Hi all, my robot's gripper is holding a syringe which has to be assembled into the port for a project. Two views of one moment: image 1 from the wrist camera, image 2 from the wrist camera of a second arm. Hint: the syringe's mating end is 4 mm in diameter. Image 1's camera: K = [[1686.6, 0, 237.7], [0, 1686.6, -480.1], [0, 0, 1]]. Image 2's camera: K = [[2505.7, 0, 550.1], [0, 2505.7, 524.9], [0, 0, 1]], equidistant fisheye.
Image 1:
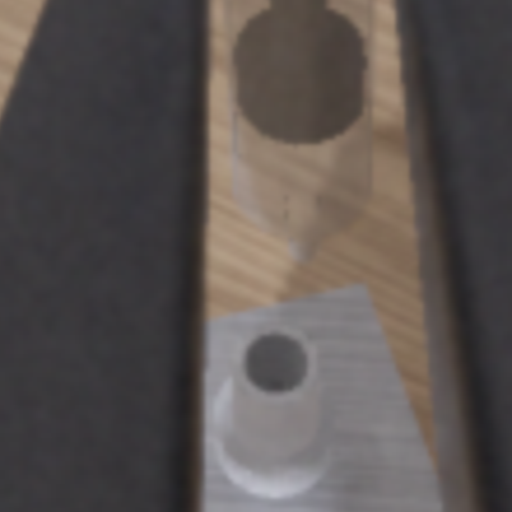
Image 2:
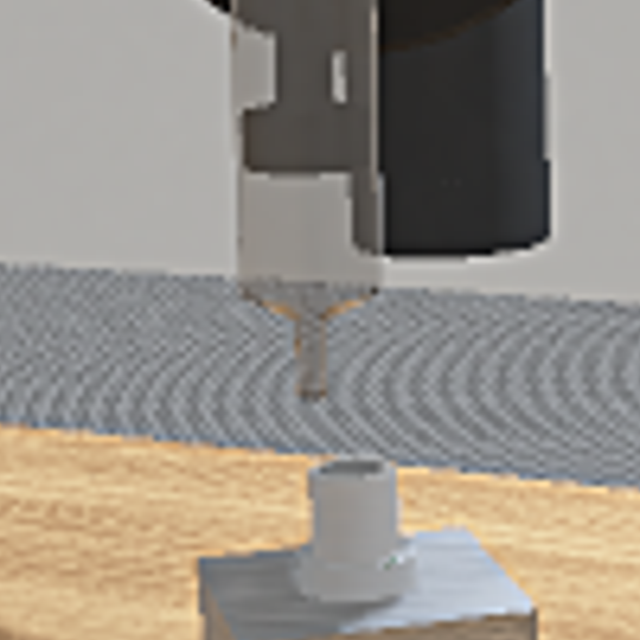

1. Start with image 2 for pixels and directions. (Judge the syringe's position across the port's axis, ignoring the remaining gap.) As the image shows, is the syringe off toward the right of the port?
No
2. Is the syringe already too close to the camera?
Yes
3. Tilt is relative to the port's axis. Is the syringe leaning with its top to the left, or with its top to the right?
Top to the right
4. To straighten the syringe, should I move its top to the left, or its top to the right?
Top to the left
